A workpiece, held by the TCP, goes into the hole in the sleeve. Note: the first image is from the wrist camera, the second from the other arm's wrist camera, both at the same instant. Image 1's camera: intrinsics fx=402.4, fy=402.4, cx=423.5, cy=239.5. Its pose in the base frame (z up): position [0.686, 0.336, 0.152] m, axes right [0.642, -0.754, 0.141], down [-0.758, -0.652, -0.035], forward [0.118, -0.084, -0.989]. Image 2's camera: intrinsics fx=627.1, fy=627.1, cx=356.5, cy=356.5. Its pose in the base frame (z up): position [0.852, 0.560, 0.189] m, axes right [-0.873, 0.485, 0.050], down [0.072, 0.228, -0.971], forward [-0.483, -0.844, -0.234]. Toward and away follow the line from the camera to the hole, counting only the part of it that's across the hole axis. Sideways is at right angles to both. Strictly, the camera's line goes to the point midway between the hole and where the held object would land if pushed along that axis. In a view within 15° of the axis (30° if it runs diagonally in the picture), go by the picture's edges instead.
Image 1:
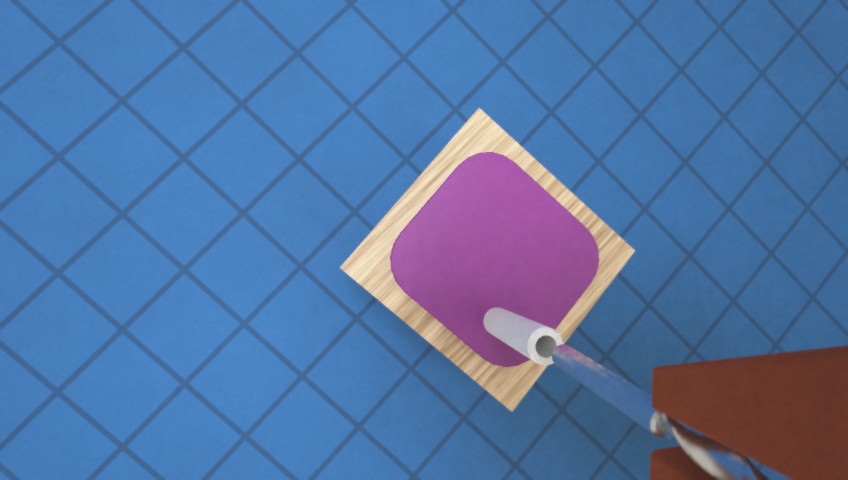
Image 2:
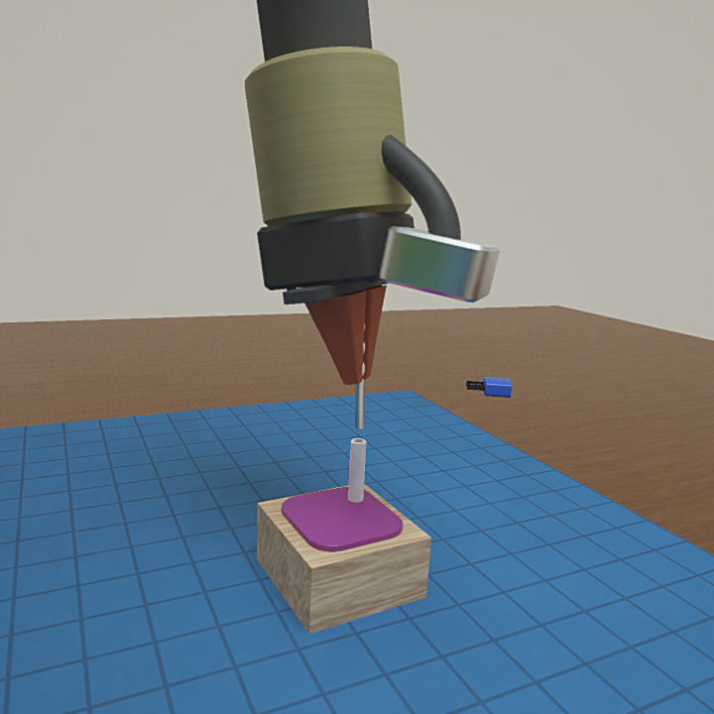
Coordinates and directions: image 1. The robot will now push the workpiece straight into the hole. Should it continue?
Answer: No. Swing the workpiece's rear end 3.8° up in the image and 7.1° closer to the camera, pivoting on its leading end. Then slide it straight in.
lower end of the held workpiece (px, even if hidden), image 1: [560, 354]
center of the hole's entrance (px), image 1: [546, 346]
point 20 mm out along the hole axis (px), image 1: [599, 374]
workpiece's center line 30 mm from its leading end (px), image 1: [692, 440]
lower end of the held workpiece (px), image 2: [359, 428]
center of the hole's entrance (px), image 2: [358, 440]
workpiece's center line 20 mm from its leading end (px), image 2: [359, 390]
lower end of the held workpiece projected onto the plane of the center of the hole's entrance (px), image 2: [358, 440]
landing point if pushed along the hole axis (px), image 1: [546, 346]
